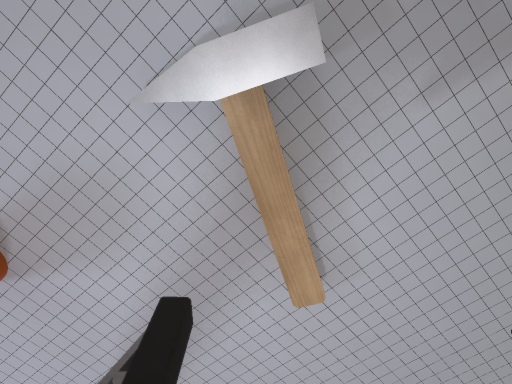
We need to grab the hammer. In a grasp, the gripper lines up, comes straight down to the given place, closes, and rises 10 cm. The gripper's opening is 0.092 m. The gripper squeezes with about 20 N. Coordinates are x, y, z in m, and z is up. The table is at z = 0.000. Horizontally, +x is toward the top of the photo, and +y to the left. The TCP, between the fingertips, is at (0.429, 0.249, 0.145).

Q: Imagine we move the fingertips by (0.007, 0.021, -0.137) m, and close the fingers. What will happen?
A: It swings in the fingers, since they grip too far from its center of mass.

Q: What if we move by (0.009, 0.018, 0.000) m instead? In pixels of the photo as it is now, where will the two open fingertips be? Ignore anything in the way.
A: (126, 284) and (459, 292)
